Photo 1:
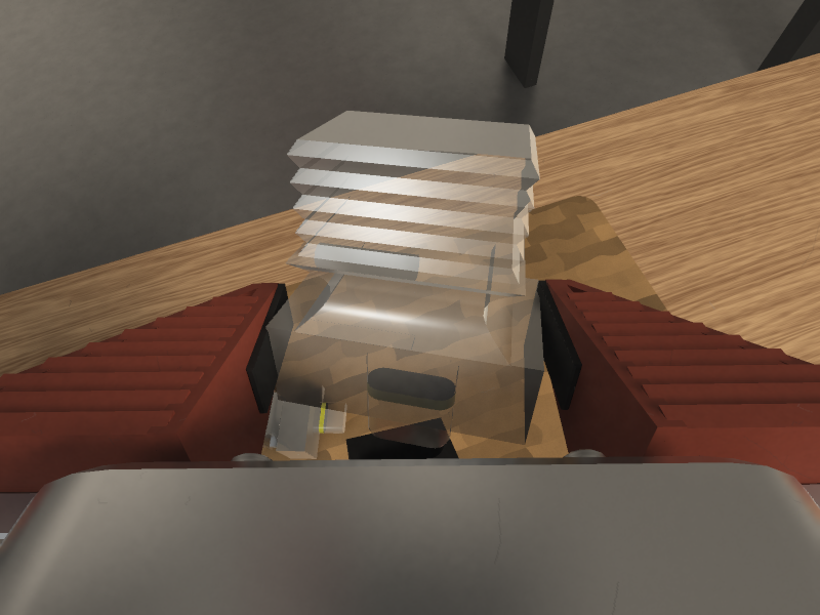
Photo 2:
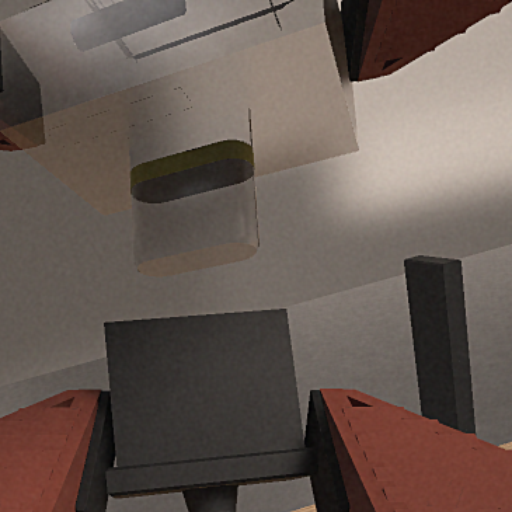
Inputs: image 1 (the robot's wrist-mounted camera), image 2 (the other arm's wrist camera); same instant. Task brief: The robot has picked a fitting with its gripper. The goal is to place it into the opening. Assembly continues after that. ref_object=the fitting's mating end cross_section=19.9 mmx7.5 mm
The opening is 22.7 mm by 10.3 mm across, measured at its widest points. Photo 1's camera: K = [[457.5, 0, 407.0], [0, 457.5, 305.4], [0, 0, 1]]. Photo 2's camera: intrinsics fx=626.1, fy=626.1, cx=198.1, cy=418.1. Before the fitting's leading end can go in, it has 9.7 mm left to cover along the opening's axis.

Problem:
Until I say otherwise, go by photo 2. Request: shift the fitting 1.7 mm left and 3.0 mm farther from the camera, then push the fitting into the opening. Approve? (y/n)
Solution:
No. Tilt the fitting's rear end 3° left, pivoting on its tip. Turn it 27° counterclockwise, as seen from its rear end. Then make that move, and push it straight in.

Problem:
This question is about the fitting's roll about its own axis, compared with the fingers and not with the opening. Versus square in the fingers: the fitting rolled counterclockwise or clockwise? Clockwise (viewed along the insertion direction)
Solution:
Clockwise
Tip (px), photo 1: (408, 431)
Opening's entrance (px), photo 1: (401, 448)
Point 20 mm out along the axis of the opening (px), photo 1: (398, 392)
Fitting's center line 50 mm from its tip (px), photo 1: (418, 241)
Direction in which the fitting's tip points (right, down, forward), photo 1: [-0.03, 0.84, 0.55]
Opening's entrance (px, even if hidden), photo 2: (192, 329)
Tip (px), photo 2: (195, 260)
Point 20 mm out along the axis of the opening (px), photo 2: (178, 207)
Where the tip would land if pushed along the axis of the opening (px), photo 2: (202, 322)
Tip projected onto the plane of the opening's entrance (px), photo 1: (409, 457)

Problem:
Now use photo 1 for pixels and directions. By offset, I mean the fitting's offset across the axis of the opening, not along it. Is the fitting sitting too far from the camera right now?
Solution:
No

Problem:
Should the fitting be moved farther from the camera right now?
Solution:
Yes

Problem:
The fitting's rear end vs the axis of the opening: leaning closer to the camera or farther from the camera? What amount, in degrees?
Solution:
Farther, 1°

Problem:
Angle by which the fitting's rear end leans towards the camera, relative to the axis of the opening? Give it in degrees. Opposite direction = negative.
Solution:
-1
